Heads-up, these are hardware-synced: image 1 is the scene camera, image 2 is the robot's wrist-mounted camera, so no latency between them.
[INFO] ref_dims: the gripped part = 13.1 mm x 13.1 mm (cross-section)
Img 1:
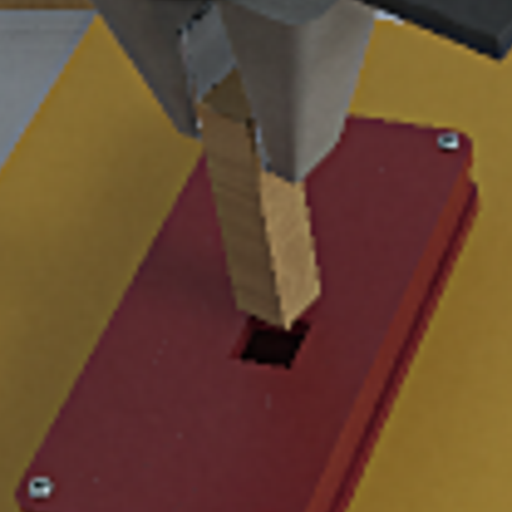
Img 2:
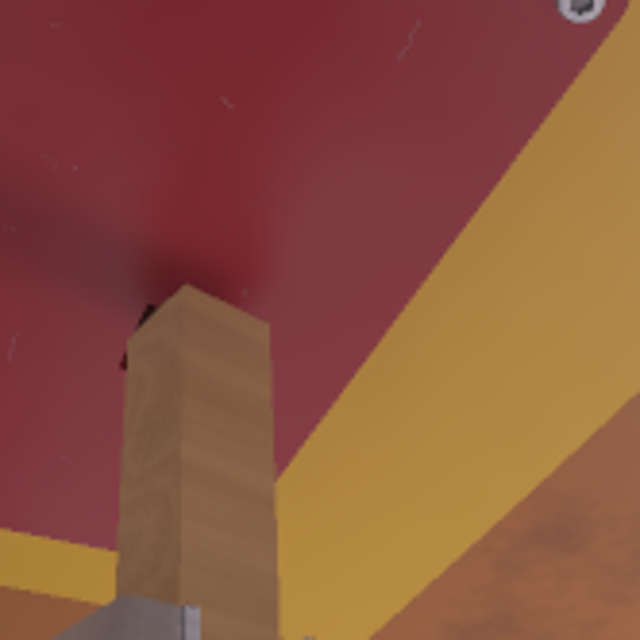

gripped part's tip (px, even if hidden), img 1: (279, 302)
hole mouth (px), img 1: (270, 340)
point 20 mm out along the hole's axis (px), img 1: (254, 274)
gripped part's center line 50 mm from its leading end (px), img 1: (247, 130)
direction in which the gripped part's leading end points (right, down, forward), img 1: [-0.02, 0.59, 0.81]
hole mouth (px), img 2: (182, 349)
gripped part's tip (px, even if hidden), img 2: (198, 327)
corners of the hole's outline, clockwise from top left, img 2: (147, 303), (249, 330), (213, 391), (118, 368)
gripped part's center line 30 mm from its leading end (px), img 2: (196, 526)
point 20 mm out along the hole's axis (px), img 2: (174, 468)
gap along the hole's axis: 3 mm
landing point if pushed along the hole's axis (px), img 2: (199, 309)
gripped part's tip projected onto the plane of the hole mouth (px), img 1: (281, 312)

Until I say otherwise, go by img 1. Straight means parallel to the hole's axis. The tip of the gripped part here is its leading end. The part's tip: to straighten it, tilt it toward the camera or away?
Toward, by 2°.

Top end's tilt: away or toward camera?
toward

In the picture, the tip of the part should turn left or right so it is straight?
right

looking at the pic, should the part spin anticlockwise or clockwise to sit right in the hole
anticlockwise

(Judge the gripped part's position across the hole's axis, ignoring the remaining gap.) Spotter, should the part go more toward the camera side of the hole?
Yes

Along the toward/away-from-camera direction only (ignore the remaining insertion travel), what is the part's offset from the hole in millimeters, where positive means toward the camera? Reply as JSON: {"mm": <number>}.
{"mm": -8}

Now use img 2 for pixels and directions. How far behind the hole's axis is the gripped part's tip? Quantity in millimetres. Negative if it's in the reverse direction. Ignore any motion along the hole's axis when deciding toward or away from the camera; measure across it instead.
-8
